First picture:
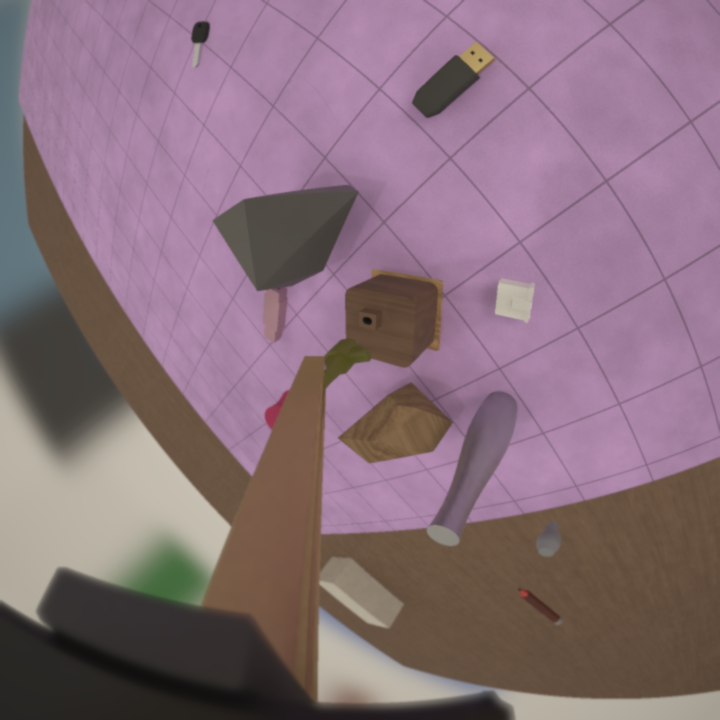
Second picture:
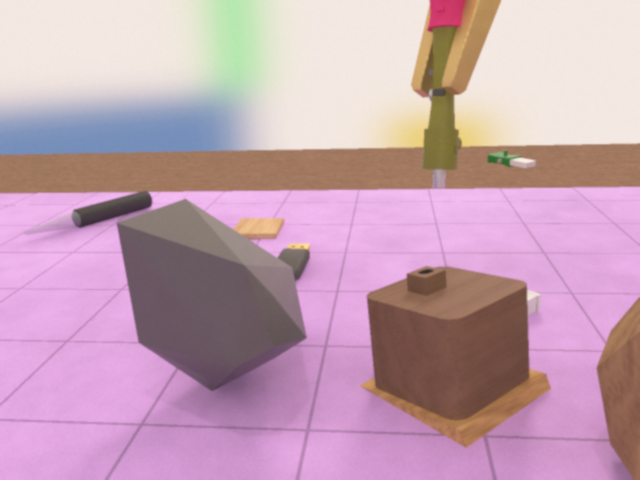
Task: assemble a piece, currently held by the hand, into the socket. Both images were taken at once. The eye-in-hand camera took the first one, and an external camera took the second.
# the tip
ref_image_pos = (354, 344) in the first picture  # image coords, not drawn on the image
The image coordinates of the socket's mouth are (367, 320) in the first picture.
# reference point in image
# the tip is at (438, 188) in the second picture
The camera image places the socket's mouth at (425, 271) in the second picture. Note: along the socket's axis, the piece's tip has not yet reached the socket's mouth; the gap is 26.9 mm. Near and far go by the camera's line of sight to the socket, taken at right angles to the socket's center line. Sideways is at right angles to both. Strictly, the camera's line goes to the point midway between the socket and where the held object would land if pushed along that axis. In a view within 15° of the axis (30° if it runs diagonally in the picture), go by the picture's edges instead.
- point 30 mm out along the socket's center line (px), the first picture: (334, 342)
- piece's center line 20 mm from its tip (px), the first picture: (335, 363)
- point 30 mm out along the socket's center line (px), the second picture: (419, 184)
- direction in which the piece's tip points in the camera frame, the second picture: [-0.03, 0.99, 0.13]
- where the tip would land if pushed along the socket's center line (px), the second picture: (443, 264)
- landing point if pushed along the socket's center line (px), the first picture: (382, 324)
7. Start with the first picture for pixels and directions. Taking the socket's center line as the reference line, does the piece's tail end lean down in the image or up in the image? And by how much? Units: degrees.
down, 6.3°
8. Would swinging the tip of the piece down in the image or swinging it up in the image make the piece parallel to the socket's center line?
down
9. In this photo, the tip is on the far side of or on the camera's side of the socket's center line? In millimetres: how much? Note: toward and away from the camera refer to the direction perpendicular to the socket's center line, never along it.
camera's side, 6.9 mm
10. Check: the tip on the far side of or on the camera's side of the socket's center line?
camera's side
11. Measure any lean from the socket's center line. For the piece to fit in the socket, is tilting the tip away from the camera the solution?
No
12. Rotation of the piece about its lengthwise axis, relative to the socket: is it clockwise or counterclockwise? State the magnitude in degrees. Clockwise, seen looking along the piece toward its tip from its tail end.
Hard to tell from this view: probably between 2.0° clockwise and 29.0° counterclockwise. I'd look again from closer, or from another side.
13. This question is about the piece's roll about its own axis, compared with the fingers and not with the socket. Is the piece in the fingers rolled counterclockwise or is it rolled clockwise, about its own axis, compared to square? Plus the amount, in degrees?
Unclear from this view: somewhere between 4.0° counterclockwise and 35.0° counterclockwise. I'd look again from closer, or from another side.
